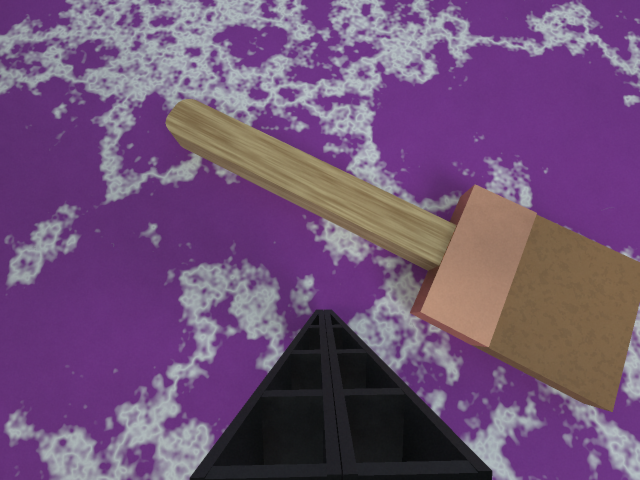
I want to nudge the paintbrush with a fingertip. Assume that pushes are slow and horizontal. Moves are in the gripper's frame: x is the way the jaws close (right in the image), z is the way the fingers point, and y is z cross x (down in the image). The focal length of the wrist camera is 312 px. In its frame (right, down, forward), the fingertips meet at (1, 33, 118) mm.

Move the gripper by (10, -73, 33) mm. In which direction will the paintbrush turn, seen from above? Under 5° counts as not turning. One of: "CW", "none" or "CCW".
CW
